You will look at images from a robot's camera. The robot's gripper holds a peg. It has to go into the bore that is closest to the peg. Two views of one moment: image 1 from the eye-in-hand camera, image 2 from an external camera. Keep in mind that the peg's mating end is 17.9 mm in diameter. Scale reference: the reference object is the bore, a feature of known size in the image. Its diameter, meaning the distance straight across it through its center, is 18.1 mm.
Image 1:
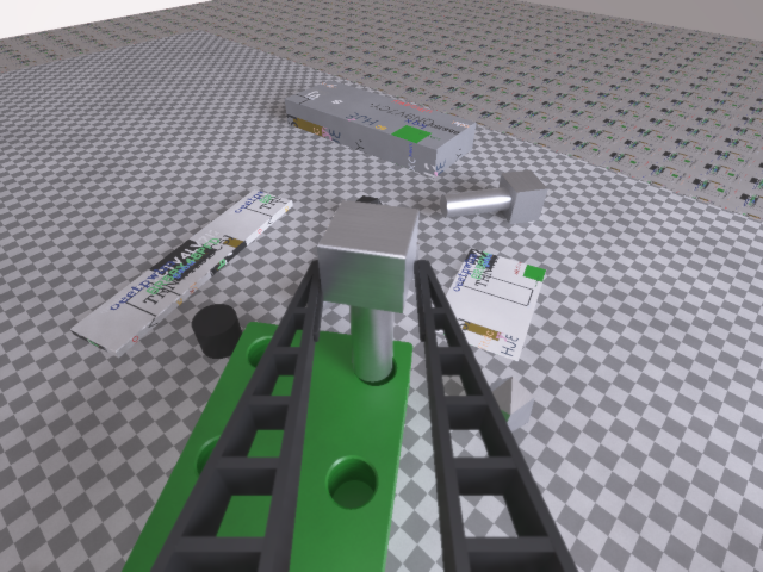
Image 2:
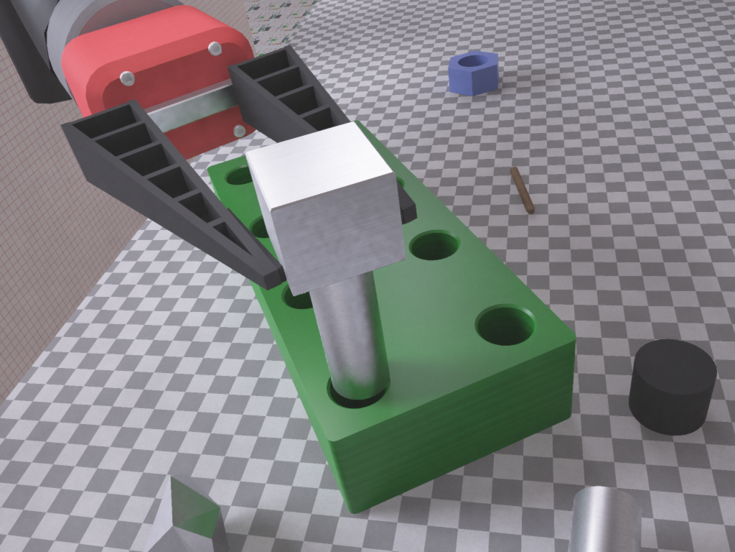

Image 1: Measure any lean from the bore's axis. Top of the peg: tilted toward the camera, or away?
Away

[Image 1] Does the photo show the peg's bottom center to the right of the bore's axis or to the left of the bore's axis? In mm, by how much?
1.4 mm left

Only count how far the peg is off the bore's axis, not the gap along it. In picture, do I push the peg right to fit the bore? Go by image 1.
Yes
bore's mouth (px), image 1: (375, 367)
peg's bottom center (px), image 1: (372, 365)
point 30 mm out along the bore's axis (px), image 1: (375, 323)
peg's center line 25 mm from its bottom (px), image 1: (372, 327)
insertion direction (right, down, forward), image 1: [0.00, 0.73, 0.68]
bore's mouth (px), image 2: (358, 383)
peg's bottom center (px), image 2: (360, 376)
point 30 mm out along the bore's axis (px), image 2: (341, 311)
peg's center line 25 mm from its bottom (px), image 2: (348, 318)
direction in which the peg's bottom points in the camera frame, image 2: [0.13, 0.76, 0.64]
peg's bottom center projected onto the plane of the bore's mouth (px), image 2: (361, 381)
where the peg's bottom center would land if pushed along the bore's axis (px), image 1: (372, 367)
